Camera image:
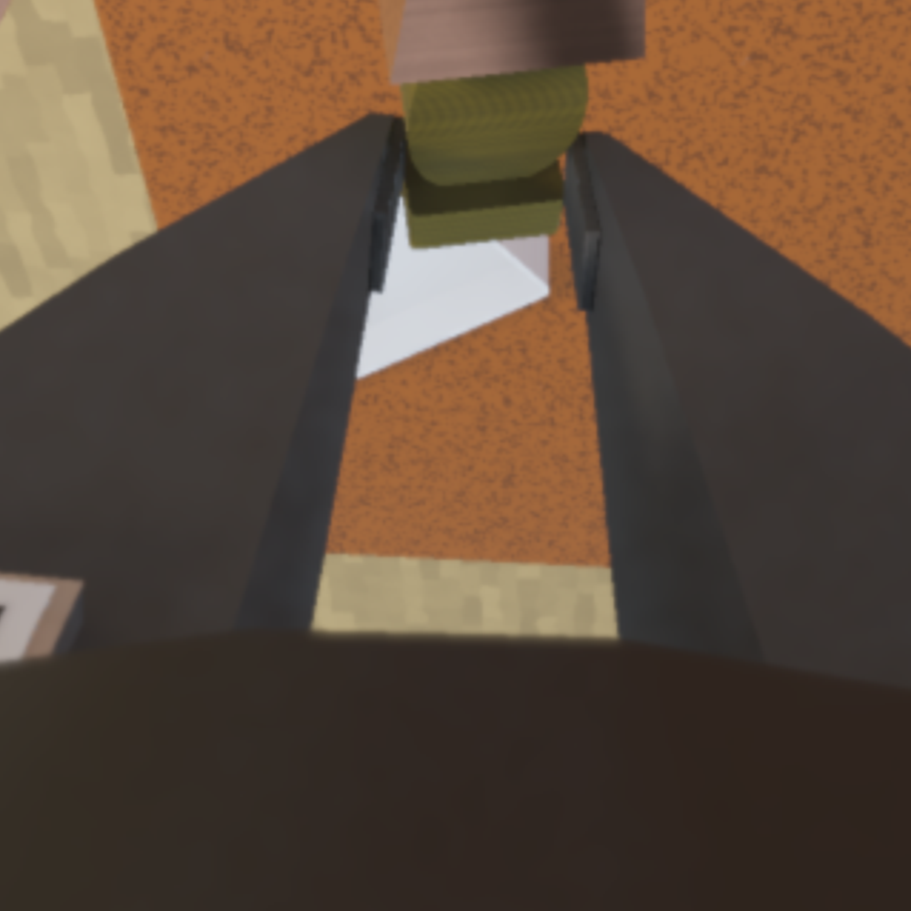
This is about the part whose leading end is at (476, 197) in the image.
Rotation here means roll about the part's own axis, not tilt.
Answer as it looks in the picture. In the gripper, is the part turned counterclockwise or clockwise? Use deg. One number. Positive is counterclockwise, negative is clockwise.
13
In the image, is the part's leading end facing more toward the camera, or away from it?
away
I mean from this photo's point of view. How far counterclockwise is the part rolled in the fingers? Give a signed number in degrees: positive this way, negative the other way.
13
